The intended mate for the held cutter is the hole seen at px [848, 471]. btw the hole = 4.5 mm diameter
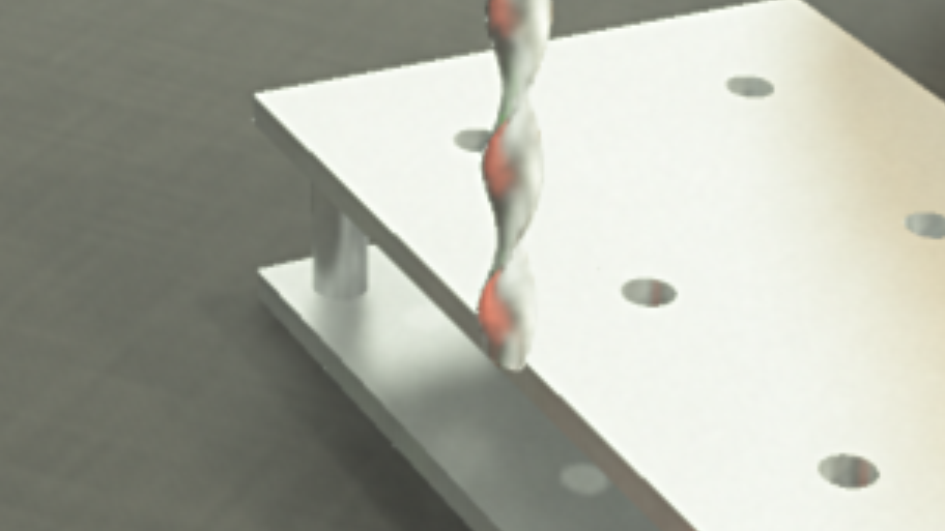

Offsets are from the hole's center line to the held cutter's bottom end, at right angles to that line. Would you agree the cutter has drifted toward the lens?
Yes
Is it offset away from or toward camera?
Toward
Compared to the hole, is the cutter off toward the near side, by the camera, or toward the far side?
Toward the near side, 3 mm.
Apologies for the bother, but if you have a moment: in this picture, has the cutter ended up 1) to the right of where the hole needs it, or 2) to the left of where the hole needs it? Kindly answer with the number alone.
2
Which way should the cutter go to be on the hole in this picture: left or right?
right
